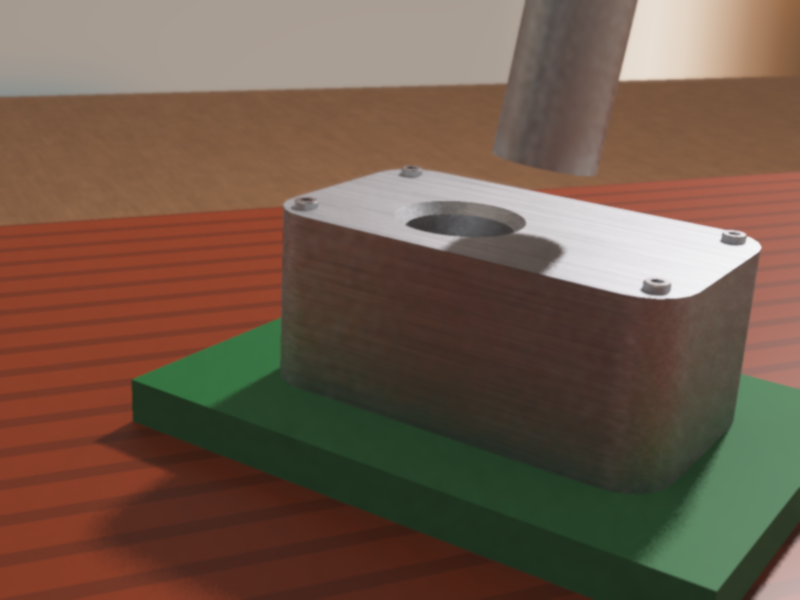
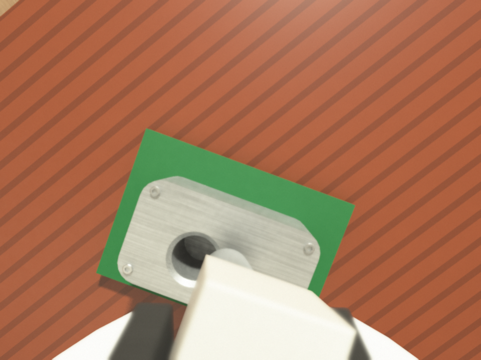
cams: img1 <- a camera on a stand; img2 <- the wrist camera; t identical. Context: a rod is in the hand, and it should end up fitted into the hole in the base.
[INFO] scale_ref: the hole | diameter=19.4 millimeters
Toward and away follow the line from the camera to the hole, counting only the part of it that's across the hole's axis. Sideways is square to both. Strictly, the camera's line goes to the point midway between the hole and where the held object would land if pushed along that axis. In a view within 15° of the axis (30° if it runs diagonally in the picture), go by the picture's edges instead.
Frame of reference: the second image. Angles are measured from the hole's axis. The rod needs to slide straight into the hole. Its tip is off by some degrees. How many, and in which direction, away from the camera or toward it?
8 degrees, away from the camera.
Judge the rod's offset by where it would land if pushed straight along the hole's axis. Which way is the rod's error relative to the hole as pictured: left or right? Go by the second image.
Right
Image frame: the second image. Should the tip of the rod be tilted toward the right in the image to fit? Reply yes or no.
yes
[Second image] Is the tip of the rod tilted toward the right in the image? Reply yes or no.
no
